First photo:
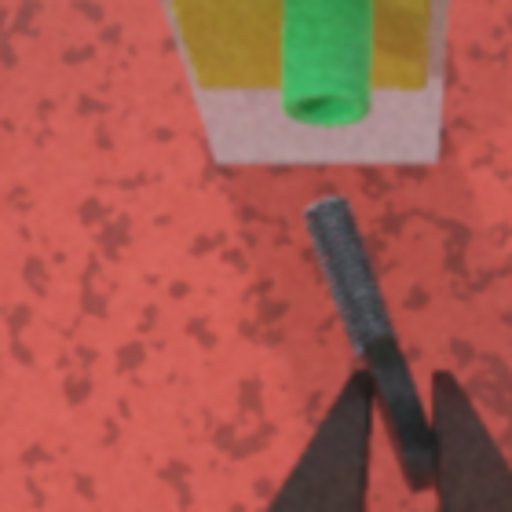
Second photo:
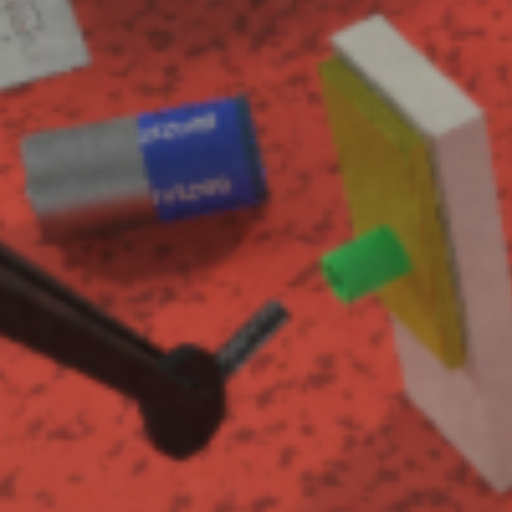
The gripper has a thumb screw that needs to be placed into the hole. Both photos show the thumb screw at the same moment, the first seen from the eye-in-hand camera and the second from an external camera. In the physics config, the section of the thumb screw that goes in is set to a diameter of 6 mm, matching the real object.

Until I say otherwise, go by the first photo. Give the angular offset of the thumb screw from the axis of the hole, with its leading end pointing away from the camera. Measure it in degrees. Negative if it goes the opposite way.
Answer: 0

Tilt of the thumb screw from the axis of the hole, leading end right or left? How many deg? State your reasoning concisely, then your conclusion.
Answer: Leading end at [325, 206]
30 mm back along its center line: [414, 450]
If it were straight, that would be at [322, 466]
The difference has a component of 92.2 px right
At about 9.04 px/mm, that's 92.2 / 9.04 = 10.2 mm
Its tail end leans asin(10.2 / 30) = 20° that way, so its leading end points left
=> 20 degrees left
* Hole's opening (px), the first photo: [326, 111]
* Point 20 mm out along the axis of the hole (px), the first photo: [324, 277]
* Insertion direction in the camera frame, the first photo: [0.00, -0.98, 0.20]
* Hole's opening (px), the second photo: [334, 281]
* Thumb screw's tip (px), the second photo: [279, 309]
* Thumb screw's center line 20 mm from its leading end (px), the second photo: [206, 380]
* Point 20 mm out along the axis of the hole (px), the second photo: [239, 331]
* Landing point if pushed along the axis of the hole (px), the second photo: [334, 280]
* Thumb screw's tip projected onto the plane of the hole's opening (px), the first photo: [326, 110]
